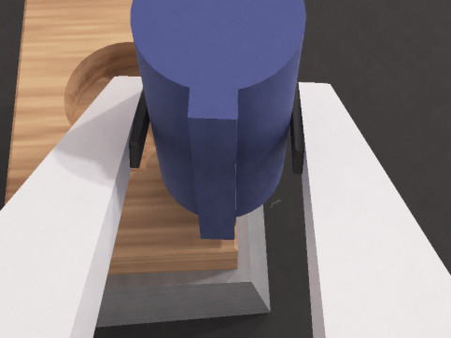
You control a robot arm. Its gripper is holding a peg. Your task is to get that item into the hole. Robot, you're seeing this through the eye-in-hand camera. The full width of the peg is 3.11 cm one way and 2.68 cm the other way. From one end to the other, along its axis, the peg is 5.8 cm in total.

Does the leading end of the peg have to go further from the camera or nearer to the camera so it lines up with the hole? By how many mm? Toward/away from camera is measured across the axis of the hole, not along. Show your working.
Leading end at (221, 159), hole at (127, 95)
Gap along the axis ≈ 3.3 mm
Pushed straight in, it lands at (221, 165)
Its miss has a component of 83.2 px nearer to the camera
Scale that way ≈ 4.04 px/mm
Offset = 83.2 / 4.04 = 20.6 mm
So: 20.6 mm further
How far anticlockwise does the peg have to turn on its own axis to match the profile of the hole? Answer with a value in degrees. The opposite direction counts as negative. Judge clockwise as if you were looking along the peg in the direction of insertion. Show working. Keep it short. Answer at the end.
Across its leading end, its midline runs from (160, 157) to (282, 161)
Matched to the hole, that would run from (160, 161) to (282, 156)
So it's rolled about 5° clockwise
So: 5
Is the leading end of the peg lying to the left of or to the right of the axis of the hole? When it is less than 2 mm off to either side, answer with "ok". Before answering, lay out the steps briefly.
Leading end at (221, 159), hole at (127, 95)
Gap along the axis ≈ 3.3 mm
Pushed straight in, it lands at (221, 165)
Its miss has a component of 83.3 px to the right
Scale that way ≈ 4.46 px/mm
Offset = 83.3 / 4.46 = 18.7 mm
So: right
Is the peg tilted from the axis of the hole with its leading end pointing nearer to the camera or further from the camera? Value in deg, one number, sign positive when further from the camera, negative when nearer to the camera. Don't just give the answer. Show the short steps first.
Leading end at (221, 159)
50 mm back along its center line: (218, 40)
If it were straight, that would be at (218, 39)
The difference has a component of 0.4 px nearer to the camera
At about 5.34 px/mm, that's 0.4 / 5.34 = 0.1 mm
Its tail end leans asin(0.1 / 50) = 0° that way
So: 0
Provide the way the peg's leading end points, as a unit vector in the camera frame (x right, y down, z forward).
[0.00, 0.50, 0.87]
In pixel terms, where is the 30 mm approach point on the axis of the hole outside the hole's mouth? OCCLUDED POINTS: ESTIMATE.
(109, 26)
